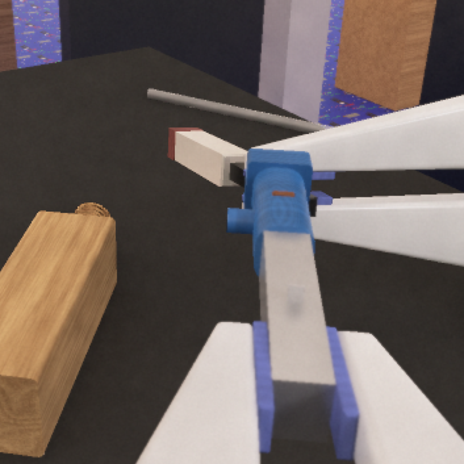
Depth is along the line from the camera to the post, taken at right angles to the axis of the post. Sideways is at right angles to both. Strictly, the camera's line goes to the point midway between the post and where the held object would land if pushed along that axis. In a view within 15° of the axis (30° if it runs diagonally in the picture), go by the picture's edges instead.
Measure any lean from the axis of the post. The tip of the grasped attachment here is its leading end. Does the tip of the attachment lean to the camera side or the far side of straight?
It leans to the far side, by 18.4°.
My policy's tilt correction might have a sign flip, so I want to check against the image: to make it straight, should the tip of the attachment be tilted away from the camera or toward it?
The tip should be tilted toward the camera.
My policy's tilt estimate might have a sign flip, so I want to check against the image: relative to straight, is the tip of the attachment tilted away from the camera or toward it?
The tip is tilted away from the camera.
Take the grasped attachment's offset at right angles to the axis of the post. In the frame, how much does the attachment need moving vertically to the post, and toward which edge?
2.9 mm, toward the bottom edge
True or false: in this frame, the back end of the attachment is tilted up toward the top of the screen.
False
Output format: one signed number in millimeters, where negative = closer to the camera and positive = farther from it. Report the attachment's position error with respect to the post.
-15.6
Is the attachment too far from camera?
No
